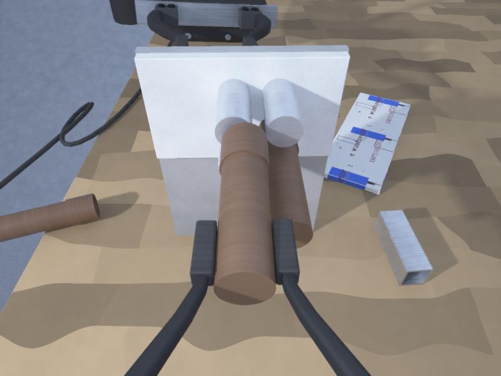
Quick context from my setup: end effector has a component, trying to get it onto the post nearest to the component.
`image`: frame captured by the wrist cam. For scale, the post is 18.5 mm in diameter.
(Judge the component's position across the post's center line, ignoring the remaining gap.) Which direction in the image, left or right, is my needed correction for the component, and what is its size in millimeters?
Left, 5 mm
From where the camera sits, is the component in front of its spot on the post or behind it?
behind
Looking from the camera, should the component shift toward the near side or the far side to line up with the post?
Near side
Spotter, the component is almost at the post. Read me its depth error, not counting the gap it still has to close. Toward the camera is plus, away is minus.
-4 mm
